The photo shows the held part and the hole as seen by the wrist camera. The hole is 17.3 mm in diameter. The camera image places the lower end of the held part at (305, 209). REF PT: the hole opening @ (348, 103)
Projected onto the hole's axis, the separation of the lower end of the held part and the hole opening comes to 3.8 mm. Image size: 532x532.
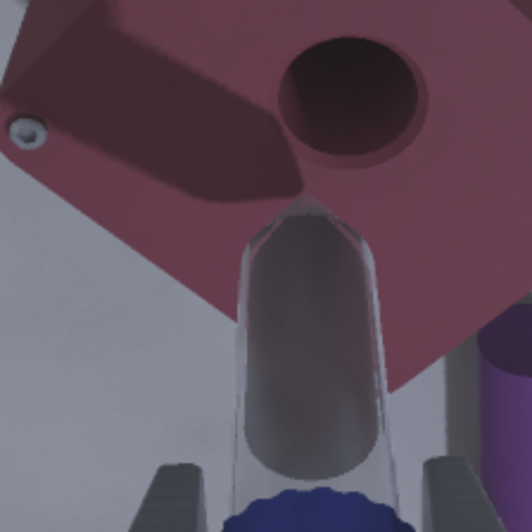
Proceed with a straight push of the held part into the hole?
Not yet. Swing the held part's back end 5° further from the camera, pivoting on its tip. Shift the held part 5.7 mm to the right and 13.1 mm nearer to the camera. Then push it straight in.
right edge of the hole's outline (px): (418, 101)
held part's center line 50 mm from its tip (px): (312, 481)
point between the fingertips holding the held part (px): (314, 523)
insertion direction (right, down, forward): [0.00, -0.55, 0.84]
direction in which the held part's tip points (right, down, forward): [-0.01, -0.47, 0.88]
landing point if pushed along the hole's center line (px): (305, 191)
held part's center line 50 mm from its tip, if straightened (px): (307, 516)
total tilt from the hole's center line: 5°
